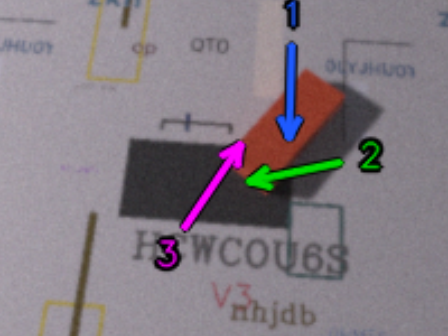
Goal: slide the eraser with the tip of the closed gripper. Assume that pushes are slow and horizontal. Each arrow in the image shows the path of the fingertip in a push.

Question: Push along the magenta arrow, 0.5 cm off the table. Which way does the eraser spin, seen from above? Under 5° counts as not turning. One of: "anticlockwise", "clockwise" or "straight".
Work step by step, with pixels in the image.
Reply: The push goes from (184, 227) to (240, 145).
In the image, it goes mostly up.
The center of mass is at (286, 129).
The push's line passes left of the center of mass.
Pushing up, left of the center of mass, turns it clockwise.
Answer: clockwise
